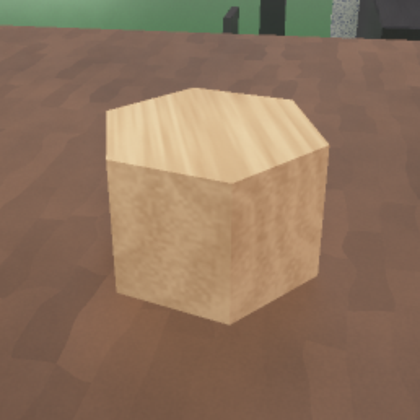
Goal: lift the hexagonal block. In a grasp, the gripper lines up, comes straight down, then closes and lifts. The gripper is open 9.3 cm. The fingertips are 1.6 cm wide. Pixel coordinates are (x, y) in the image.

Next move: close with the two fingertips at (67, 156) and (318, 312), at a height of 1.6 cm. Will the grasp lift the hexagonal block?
Yes
